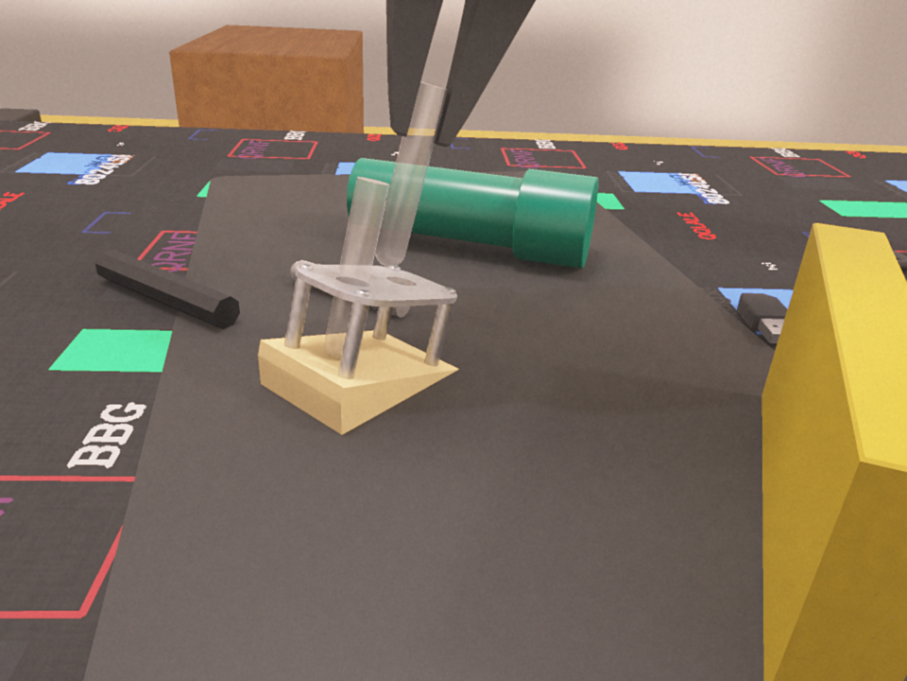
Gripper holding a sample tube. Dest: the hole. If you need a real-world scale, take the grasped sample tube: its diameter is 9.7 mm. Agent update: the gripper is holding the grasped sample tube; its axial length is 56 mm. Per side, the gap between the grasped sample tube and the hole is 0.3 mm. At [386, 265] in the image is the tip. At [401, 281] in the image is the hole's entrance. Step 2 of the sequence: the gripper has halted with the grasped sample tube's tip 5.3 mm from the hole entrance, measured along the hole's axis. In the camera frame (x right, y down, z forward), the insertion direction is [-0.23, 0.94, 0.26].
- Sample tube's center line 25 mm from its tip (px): [405, 189]
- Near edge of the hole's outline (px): [401, 284]
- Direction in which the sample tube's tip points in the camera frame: [-0.27, 0.90, 0.34]
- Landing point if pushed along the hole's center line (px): [383, 281]
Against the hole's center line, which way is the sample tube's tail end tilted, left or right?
Right
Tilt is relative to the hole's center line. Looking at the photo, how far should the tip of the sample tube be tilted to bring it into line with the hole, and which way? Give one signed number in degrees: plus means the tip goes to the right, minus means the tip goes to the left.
2°
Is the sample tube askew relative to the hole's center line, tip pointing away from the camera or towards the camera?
Away
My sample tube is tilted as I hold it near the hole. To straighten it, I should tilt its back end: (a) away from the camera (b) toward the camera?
a
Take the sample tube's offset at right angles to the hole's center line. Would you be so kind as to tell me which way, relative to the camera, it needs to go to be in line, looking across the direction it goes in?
Away from the camera
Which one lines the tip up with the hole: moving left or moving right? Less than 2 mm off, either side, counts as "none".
Right
